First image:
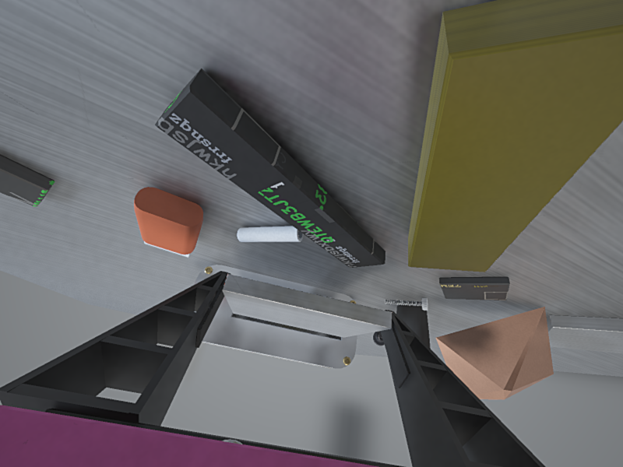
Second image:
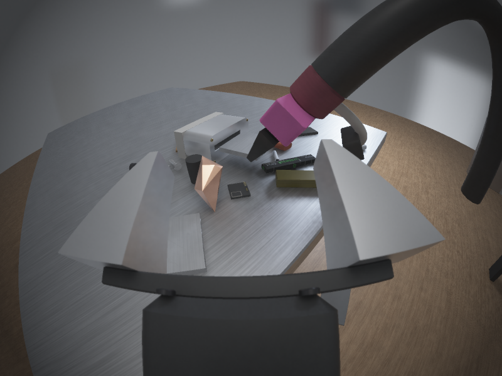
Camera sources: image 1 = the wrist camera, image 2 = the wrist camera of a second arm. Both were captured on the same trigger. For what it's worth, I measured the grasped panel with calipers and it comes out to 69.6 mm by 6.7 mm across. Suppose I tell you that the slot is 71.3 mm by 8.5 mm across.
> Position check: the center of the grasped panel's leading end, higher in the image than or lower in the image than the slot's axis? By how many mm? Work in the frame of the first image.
0.2 mm higher
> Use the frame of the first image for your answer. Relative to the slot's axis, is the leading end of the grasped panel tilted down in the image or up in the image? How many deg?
0°
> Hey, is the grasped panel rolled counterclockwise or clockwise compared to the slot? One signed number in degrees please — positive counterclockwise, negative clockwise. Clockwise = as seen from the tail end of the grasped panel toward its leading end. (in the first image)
0
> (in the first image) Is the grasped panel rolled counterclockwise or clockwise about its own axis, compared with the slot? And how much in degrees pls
0°
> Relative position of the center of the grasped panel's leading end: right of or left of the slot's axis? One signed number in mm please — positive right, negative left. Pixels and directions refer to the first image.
0.1
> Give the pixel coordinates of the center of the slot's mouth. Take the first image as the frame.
x=289, y=321
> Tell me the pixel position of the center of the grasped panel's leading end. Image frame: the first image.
x=291, y=320
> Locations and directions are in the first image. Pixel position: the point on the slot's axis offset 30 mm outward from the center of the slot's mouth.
x=296, y=315
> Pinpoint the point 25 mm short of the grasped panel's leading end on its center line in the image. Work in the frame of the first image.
x=297, y=314
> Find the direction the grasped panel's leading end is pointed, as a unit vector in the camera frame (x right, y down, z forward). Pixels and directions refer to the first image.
[-0.21, 0.43, 0.88]
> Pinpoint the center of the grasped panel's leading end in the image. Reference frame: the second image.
x=232, y=140
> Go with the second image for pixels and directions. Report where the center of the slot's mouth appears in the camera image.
x=228, y=139
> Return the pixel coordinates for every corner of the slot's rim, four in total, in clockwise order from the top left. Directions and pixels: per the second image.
x=214, y=145, x=240, y=129, x=240, y=134, x=215, y=151
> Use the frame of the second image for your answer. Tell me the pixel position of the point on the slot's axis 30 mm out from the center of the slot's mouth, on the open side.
x=244, y=143
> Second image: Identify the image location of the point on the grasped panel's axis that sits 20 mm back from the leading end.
x=243, y=142
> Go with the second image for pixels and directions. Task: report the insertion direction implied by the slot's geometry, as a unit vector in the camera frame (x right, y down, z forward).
[-0.88, -0.28, 0.39]
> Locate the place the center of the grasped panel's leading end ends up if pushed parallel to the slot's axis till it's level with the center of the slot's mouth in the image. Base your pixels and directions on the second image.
x=228, y=139
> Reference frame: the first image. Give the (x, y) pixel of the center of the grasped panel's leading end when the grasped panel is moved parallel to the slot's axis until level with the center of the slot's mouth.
x=289, y=321
